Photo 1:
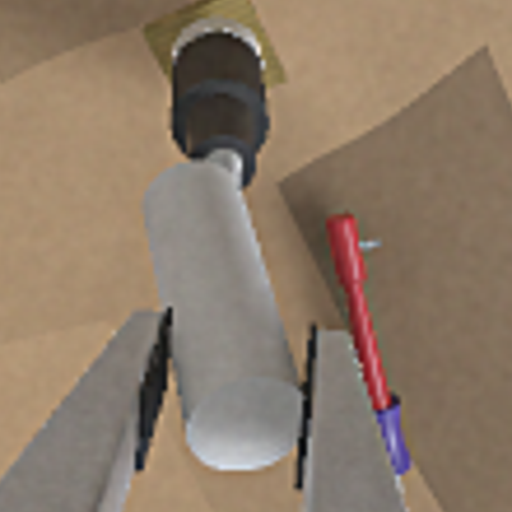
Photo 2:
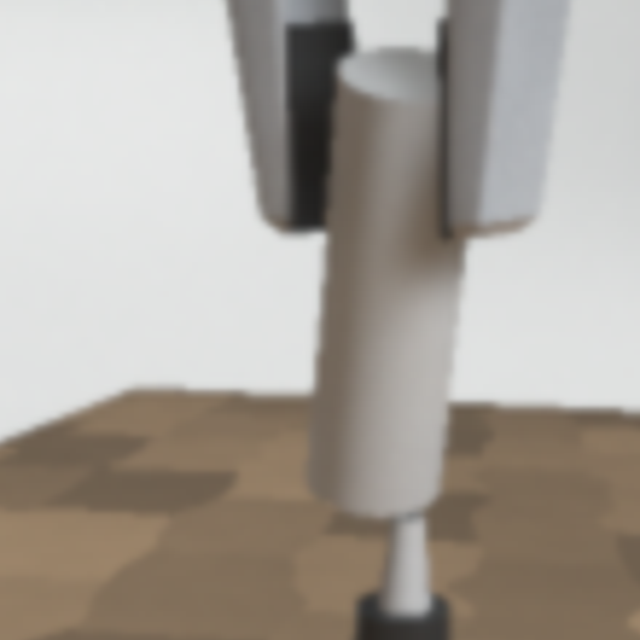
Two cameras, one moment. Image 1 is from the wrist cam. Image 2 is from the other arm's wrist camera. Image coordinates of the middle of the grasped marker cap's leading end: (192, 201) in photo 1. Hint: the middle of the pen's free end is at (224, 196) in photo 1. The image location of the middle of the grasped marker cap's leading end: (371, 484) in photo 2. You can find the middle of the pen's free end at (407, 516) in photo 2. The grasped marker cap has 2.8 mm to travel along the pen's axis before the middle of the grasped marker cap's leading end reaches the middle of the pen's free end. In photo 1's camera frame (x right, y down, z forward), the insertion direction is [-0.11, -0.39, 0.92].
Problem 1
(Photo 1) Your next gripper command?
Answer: Tilt the grasped marker cap's back end 8° left and 8° closer to the camera, pivoting on its leading end. Shift the grasped marker cap 5.2 mm right and 0.6 mm farther from the camera. Then guide it straight on.
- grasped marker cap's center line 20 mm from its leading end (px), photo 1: (211, 279)
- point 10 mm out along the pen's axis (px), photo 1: (226, 225)
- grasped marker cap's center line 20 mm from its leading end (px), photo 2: (387, 329)
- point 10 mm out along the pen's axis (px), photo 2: (410, 434)
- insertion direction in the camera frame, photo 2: [-0.01, 0.90, 0.43]
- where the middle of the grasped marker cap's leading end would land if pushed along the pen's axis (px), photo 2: (371, 506)
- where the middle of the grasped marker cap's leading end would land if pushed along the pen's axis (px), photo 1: (191, 194)
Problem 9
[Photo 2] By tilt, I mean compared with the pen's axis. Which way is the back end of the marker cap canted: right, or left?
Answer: It's canted right.
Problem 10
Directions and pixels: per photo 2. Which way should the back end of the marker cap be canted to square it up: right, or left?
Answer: It should be canted left.
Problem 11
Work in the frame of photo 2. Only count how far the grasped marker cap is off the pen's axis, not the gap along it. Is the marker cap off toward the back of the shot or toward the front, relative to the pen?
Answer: Toward the back
